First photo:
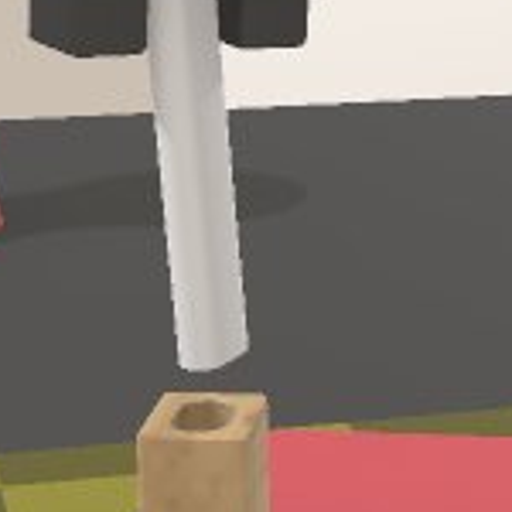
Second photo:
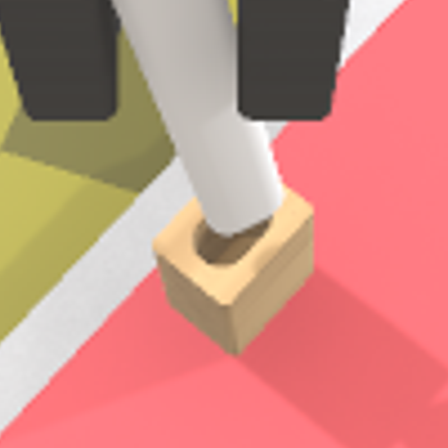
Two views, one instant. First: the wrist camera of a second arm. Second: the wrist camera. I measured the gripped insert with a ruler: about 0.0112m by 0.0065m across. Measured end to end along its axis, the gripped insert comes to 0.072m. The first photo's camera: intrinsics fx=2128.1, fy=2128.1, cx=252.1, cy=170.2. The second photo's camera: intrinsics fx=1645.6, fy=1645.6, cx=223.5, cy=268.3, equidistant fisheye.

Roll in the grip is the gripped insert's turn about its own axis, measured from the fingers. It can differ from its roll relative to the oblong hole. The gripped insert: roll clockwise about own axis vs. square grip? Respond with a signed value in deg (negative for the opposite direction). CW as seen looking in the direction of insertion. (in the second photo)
-26
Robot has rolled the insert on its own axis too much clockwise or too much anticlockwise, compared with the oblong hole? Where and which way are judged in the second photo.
clockwise
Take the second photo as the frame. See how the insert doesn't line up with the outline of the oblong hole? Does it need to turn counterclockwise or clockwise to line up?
counterclockwise
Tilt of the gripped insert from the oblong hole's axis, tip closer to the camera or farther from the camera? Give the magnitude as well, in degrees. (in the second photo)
0°
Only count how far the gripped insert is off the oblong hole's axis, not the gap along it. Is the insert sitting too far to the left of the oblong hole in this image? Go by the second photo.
No
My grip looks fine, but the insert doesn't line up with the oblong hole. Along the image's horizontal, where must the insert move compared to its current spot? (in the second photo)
To the left of it.
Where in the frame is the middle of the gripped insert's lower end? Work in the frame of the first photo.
(214, 355)
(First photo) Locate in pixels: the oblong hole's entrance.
(203, 415)
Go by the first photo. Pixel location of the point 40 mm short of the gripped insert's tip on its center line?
(185, 61)
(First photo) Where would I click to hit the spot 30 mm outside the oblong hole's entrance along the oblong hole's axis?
(196, 195)
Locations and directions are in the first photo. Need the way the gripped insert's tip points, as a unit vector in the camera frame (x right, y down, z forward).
[0.09, 0.96, 0.26]
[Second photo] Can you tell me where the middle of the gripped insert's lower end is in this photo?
(244, 204)
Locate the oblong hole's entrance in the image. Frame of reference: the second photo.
(232, 226)
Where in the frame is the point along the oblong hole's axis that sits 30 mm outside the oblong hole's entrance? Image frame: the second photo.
(219, 138)
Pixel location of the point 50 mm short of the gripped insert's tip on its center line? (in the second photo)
(184, 36)
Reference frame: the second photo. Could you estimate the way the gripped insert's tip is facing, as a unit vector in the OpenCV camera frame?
[0.14, 0.32, 0.94]
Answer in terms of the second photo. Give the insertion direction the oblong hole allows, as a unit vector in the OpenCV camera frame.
[0.06, 0.34, 0.94]
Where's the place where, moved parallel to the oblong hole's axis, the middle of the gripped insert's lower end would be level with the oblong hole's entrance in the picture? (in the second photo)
(246, 225)
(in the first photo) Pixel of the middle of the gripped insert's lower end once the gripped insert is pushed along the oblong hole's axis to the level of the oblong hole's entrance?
(215, 412)
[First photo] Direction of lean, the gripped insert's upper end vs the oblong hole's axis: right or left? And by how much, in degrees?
Left, 4°
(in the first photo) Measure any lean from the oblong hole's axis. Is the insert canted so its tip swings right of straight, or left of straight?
Right
